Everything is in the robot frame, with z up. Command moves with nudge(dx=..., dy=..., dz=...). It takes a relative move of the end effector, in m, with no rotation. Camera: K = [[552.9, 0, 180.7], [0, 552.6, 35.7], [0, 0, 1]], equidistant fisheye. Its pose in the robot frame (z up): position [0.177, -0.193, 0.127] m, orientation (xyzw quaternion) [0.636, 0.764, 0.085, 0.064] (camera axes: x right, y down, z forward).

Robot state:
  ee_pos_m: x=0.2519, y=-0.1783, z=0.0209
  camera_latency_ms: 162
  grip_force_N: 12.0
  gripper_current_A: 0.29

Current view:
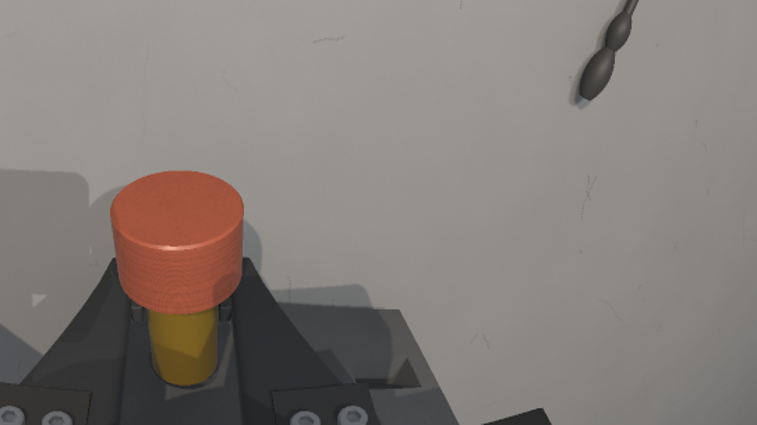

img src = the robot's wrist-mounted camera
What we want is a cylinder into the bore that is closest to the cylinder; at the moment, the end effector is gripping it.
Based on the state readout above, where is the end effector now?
x=0.2519, y=-0.1783, z=0.0209
